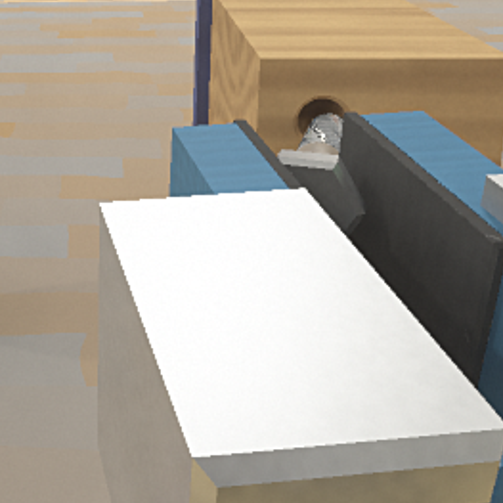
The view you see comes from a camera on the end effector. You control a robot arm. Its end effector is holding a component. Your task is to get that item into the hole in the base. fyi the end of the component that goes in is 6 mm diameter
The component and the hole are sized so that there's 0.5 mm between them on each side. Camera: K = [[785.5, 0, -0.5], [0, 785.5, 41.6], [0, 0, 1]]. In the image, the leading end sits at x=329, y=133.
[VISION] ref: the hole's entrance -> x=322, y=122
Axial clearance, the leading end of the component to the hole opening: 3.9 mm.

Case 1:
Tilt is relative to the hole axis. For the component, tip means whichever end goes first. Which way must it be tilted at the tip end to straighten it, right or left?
left

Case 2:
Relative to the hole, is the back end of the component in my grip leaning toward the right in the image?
No

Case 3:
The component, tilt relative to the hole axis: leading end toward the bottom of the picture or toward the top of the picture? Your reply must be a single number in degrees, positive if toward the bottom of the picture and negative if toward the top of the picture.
9

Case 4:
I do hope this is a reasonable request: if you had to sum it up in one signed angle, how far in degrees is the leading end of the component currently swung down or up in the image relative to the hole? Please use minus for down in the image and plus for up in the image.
-9°

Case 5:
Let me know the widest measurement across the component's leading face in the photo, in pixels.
43

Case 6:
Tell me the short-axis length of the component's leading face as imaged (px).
39

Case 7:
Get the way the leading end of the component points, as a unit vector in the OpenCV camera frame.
[0.44, -0.07, 0.90]

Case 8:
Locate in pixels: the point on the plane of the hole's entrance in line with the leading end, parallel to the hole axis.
x=322, y=124

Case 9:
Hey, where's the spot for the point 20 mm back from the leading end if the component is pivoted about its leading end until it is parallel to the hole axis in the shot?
x=375, y=193

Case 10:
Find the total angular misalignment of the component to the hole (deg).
21
